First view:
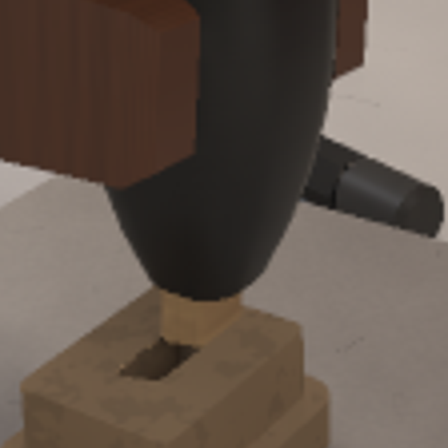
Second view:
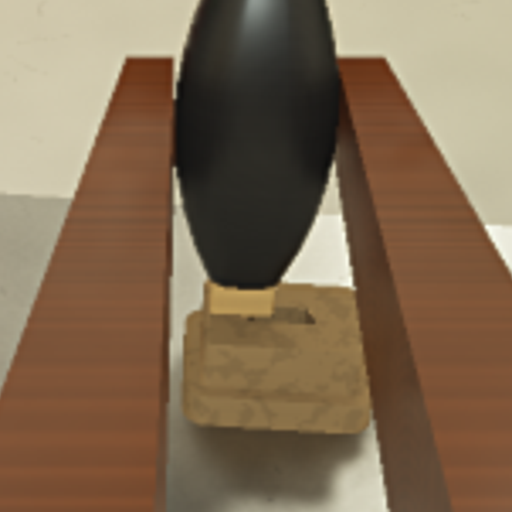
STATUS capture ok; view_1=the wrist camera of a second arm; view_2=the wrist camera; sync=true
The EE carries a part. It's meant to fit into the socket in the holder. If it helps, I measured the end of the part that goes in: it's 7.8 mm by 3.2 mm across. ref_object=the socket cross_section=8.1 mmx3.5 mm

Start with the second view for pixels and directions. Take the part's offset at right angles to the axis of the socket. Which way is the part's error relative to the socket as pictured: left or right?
Left
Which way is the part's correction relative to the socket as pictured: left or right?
Right
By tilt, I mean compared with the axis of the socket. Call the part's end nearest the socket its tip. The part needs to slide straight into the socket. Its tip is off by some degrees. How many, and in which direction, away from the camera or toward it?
2 degrees, toward the camera.
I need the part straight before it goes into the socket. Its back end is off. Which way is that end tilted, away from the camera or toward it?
Away from the camera.
